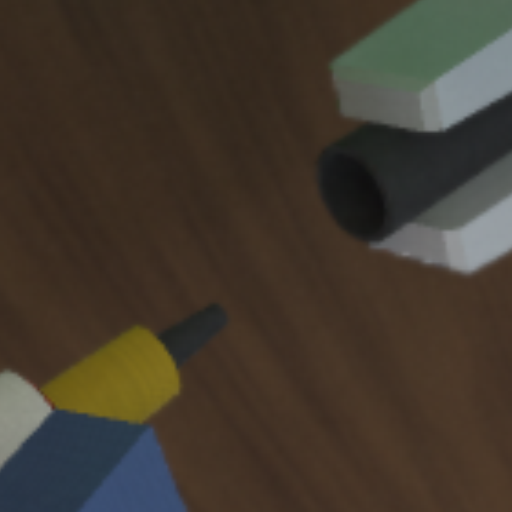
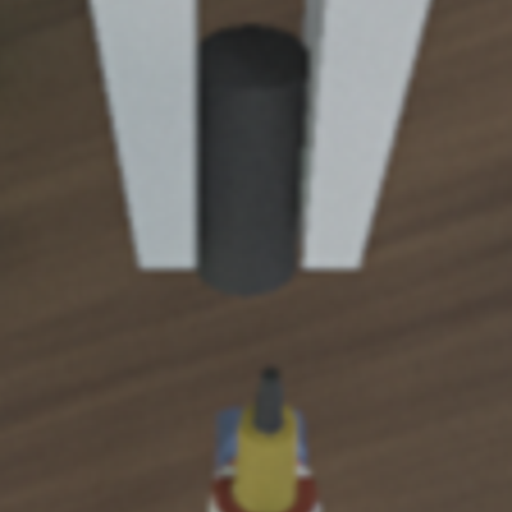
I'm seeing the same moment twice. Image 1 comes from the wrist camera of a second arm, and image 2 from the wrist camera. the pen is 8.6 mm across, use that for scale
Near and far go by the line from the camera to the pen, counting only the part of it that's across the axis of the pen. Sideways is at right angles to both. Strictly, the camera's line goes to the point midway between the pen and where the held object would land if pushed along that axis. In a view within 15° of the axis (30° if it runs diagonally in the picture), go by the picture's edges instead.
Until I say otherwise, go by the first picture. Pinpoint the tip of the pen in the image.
(219, 314)
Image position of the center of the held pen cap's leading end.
(352, 195)
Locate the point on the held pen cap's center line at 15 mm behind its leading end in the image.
(438, 140)
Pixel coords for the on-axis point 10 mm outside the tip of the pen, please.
(286, 267)
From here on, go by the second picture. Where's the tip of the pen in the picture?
(271, 373)
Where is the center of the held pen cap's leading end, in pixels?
(245, 262)
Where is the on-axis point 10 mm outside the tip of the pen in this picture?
(274, 316)
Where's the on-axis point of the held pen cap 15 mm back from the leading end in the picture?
(248, 159)
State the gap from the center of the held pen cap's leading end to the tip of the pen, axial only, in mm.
20.3
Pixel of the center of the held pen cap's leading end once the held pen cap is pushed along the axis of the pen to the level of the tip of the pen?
(241, 382)
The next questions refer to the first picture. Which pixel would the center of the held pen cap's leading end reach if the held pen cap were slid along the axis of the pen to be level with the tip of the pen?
(219, 284)
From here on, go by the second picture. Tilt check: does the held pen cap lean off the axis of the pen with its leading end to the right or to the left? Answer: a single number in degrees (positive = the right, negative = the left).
0.0
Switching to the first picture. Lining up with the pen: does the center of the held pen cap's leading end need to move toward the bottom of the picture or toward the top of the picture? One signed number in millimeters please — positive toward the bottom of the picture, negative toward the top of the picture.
2.4
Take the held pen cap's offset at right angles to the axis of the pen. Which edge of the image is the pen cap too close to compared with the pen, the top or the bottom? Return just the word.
top
